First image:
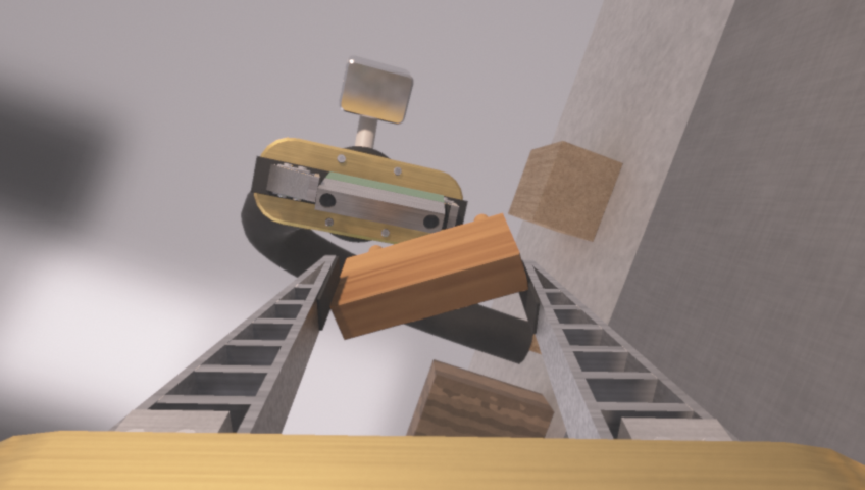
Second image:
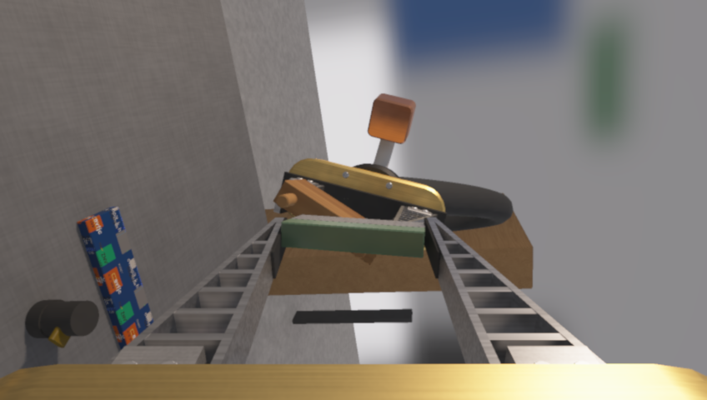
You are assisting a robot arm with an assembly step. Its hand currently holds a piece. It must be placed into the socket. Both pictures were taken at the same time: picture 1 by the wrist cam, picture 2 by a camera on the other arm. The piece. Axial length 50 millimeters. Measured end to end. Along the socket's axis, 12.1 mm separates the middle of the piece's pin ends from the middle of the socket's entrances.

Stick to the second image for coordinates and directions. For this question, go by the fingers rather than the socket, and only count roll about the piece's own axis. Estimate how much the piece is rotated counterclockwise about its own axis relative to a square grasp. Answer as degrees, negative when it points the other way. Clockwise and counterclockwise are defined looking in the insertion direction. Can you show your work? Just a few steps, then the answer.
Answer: Across its leading end, its midline runs from (276, 197) to (364, 255)
Square in the fingers, that would run from (270, 213) to (371, 240)
So it's rolled about 18° counterclockwise
Answer: 18
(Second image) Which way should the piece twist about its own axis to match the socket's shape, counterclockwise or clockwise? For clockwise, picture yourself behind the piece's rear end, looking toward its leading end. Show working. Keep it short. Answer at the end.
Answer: Across its leading end, its midline runs from (276, 197) to (364, 255)
Matched to the socket, that would run from (269, 222) to (373, 230)
So it's rolled about 29° counterclockwise
Answer: clockwise
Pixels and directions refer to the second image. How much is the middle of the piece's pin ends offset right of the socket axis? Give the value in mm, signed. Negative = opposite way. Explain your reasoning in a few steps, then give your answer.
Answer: Leading end at (320, 226), socket at (361, 229)
Gap along the axis ≈ 12.1 mm
Pushed straight in, it lands at (313, 230)
Its miss has a component of 47.8 px left
Scale that way ≈ 2.36 px/mm
Offset = 47.8 / 2.36 = 20.3 mm
Answer: -20.3
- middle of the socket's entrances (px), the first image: (379, 211)
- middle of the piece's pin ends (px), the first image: (428, 236)
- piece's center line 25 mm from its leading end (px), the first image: (428, 263)
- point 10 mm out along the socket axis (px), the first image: (377, 220)
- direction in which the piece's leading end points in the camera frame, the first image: [-0.01, -0.38, 0.92]
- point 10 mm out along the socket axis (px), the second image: (364, 226)
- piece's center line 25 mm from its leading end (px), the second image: (331, 220)
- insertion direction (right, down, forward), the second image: [-0.16, 0.07, -0.98]
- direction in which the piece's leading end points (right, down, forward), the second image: [-0.15, 0.08, -0.99]
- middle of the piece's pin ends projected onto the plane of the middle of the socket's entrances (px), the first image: (428, 225)
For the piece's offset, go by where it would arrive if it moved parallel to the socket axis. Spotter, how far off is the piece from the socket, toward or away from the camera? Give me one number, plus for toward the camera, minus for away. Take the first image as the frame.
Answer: -2.5 mm
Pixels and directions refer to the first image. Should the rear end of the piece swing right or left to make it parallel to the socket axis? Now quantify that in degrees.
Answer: 1° left
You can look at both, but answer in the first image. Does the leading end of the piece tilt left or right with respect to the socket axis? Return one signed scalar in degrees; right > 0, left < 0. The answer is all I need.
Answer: -1
